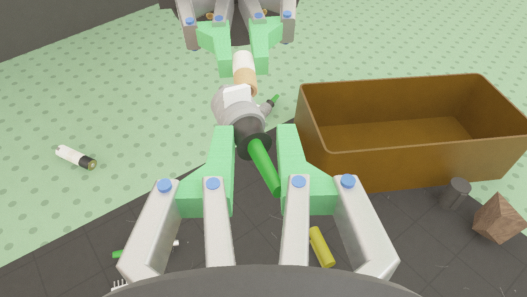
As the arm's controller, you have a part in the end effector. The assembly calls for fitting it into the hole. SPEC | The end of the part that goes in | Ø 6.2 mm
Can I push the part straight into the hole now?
No. Swing the part's back end 16° left and 8° away from the camera, pivoting on its tip. Shift the part 9.8 mm right and 3.3 mm away from the camera. Then guide it straight in.

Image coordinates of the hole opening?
(246, 91)

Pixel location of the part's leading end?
(224, 89)

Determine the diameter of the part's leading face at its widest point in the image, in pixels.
14

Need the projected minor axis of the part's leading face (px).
11

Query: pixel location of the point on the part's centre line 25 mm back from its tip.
(242, 124)

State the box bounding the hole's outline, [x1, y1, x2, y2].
[238, 86, 253, 97]

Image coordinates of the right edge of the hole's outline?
(253, 91)

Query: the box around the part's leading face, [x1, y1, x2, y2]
[217, 83, 230, 95]

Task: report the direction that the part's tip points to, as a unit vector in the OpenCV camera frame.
[-0.35, -0.65, 0.67]

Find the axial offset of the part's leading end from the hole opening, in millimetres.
1.0

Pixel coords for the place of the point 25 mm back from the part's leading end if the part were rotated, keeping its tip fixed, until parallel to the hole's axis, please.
(226, 133)

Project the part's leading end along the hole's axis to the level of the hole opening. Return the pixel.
(224, 88)

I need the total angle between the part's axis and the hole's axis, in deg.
18
